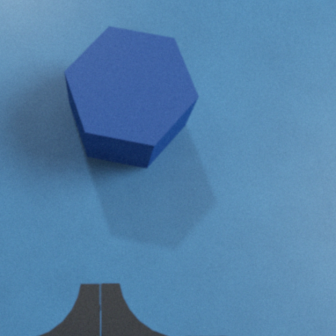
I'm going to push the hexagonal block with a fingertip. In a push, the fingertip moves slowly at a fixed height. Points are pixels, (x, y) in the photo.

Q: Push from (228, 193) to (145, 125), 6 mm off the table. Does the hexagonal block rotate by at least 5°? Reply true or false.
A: false
